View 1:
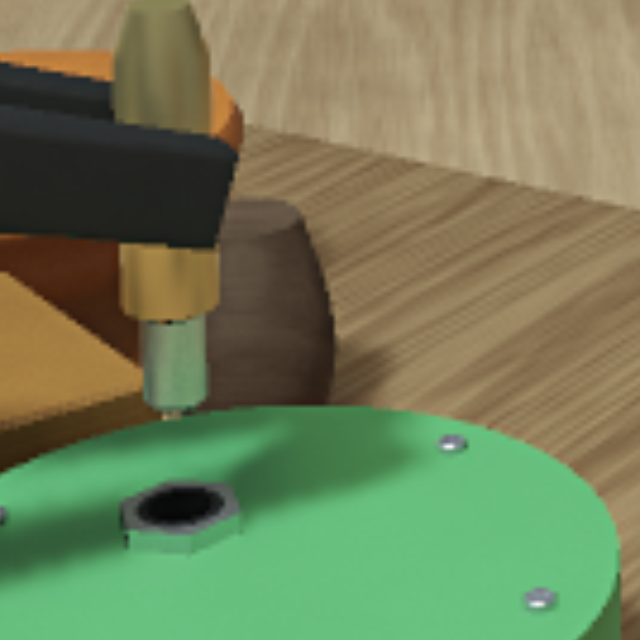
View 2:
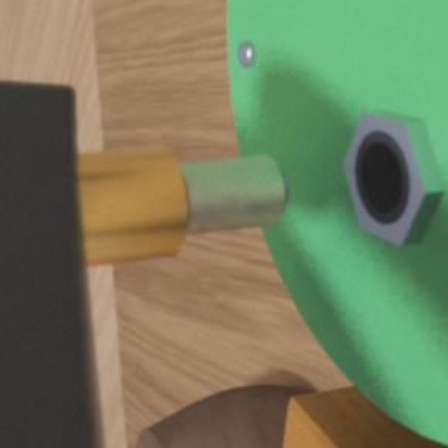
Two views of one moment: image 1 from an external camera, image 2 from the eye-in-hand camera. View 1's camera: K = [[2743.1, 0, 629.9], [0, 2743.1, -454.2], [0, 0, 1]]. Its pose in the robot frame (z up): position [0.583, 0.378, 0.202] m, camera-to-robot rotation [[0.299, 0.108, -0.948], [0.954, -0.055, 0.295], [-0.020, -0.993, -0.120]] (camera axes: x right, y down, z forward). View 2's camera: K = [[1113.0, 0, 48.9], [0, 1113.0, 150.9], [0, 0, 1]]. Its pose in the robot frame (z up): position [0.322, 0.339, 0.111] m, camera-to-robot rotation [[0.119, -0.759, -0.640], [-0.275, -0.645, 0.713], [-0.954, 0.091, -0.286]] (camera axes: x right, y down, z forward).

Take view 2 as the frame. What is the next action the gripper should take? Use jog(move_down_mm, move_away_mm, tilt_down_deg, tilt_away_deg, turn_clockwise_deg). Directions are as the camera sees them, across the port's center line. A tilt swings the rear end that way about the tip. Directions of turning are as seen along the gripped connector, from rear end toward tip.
jog(0.1, 0.1, 0, 0, 0)
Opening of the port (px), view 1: (180, 506)
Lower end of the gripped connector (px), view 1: (176, 404)
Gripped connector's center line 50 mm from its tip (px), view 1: (159, 32)
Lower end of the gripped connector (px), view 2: (276, 188)
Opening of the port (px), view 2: (381, 177)
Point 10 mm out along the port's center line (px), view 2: (307, 186)
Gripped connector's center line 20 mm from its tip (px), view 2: (114, 206)
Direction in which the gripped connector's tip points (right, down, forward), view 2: [0.95, -0.09, 0.29]
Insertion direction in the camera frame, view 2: [0.95, -0.09, 0.29]
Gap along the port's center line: 14 mm
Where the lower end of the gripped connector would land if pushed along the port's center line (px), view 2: (381, 177)
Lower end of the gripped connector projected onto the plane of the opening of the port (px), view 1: (180, 507)
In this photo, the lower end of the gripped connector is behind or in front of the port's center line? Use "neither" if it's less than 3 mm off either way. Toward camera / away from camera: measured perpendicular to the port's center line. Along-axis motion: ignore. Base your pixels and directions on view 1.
neither
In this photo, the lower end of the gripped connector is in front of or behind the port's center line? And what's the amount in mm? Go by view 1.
0 mm
